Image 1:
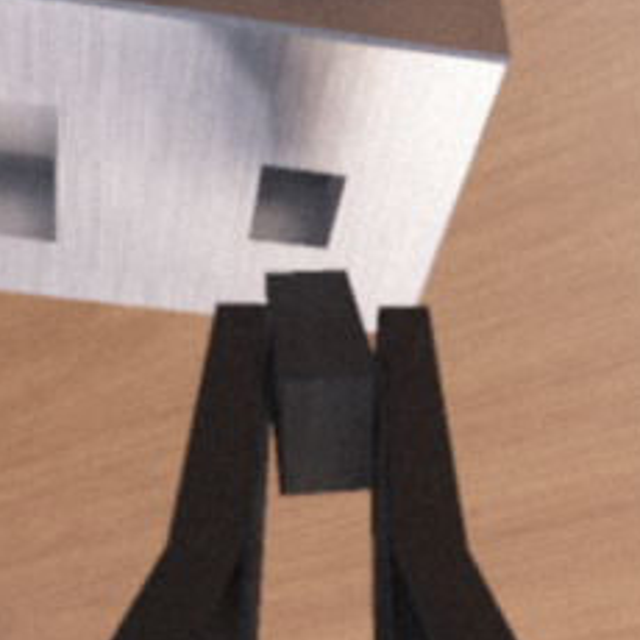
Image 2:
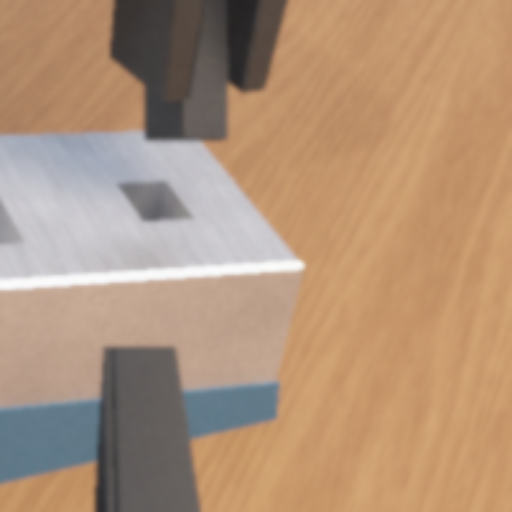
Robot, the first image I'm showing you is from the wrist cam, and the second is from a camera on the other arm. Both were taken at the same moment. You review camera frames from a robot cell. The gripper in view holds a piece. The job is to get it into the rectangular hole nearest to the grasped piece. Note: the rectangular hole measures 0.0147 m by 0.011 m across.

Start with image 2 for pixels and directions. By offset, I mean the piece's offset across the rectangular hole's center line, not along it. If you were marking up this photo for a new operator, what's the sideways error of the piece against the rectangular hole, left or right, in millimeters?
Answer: Right, 3.6 mm
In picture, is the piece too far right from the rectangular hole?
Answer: Yes
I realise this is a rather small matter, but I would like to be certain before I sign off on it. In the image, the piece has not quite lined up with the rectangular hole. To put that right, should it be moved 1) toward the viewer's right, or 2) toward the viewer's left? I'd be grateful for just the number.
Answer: 2
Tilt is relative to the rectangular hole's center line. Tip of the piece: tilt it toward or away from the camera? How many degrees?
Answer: Away, 27°
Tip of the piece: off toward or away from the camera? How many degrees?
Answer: Toward, 27°
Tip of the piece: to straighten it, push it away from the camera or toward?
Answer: Away
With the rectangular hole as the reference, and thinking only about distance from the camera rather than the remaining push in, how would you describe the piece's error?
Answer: Closer to the camera than the target
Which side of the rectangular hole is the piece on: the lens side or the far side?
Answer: the lens side
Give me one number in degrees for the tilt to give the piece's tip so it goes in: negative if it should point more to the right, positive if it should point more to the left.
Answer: +12°
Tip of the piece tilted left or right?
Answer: Right
